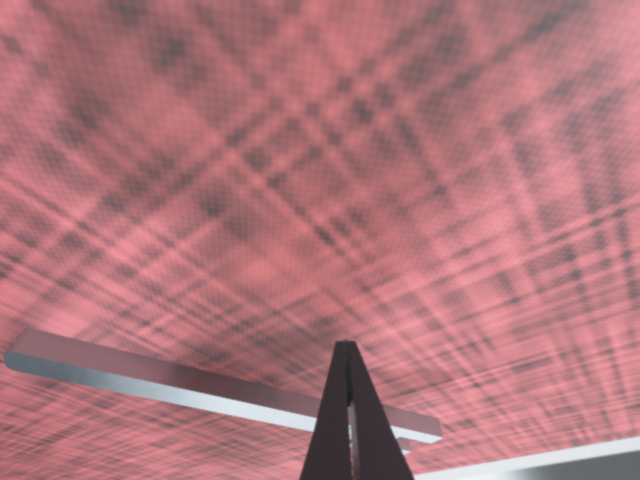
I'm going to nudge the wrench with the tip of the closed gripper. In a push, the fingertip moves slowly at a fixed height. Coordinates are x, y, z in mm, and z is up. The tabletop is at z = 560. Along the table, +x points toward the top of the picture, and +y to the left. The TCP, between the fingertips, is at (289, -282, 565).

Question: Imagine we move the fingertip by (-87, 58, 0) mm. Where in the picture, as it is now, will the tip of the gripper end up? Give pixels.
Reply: (232, 429)

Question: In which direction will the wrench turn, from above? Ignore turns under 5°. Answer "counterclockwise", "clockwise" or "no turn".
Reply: counterclockwise

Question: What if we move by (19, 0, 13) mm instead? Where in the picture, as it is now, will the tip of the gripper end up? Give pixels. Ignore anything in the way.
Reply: (350, 351)

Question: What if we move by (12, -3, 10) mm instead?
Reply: (358, 354)

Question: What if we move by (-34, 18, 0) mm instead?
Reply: (300, 387)

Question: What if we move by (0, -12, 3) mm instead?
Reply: (377, 353)
